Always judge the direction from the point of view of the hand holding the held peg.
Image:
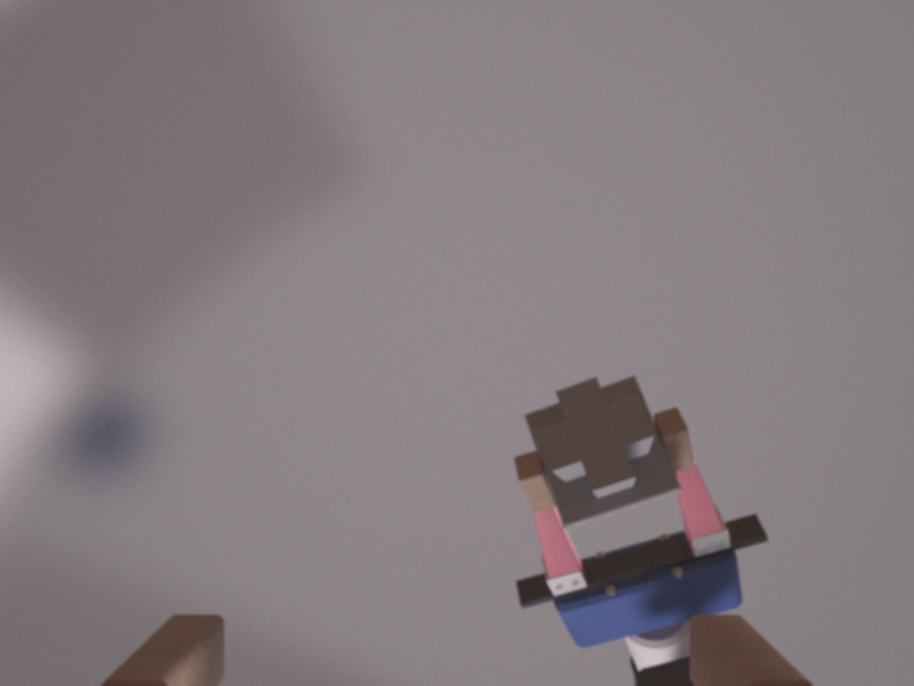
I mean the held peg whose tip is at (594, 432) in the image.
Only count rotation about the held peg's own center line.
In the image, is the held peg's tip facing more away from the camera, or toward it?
toward
